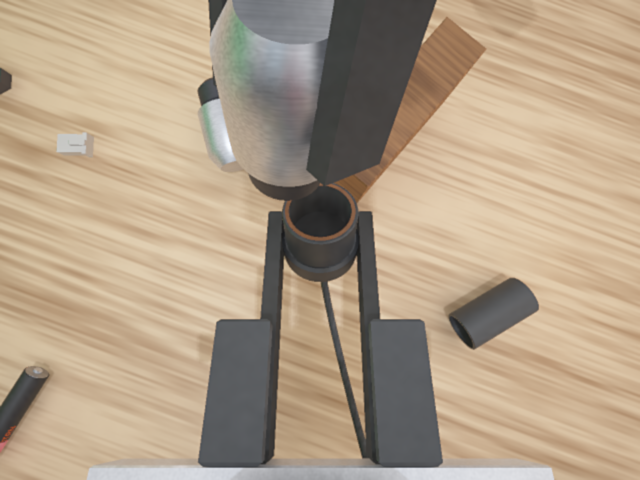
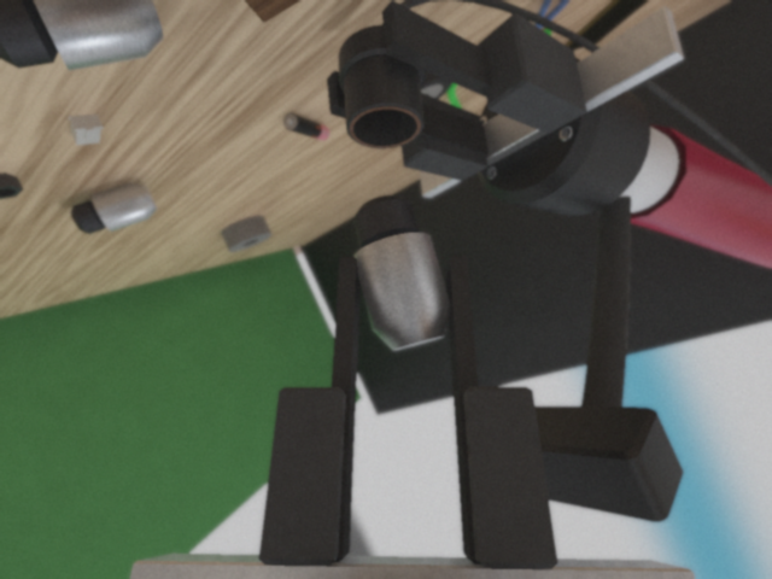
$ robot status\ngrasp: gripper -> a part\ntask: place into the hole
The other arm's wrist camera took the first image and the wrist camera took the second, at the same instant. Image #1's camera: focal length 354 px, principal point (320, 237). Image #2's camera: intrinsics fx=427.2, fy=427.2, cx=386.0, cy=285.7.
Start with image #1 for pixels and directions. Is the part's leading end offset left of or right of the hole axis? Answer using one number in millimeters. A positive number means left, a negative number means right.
+8
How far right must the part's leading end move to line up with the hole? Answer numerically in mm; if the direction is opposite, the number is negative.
+8
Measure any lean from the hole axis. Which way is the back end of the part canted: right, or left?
It's canted right.
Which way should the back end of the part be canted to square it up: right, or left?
It should be canted left.
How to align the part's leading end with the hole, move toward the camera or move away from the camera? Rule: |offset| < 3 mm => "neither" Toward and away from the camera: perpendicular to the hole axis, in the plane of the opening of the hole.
neither
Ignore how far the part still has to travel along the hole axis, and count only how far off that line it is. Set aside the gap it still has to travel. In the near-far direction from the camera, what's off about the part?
It's too near the camera.
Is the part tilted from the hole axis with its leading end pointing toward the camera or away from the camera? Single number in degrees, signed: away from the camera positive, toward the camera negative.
+10
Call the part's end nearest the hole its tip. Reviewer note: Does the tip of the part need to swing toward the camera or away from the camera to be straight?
The tip needs to swing 10° toward the camera.
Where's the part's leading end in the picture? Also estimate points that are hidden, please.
(286, 172)
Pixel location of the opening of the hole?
(320, 210)
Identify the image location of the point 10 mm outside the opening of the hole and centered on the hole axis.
(320, 188)
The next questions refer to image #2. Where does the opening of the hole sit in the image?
(385, 128)
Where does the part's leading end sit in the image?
(380, 204)
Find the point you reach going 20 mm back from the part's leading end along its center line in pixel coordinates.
(397, 267)
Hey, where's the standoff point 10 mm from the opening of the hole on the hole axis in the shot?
(387, 160)
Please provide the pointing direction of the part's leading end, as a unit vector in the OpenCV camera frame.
[-0.26, -0.95, 0.20]
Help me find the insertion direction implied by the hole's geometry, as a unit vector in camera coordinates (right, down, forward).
[-0.06, -0.98, 0.21]
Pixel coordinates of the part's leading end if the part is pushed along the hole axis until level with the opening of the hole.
(376, 144)
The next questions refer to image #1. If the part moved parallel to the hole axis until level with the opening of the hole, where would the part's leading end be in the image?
(292, 218)
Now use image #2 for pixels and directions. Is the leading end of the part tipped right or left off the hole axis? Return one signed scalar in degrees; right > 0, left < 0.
-12
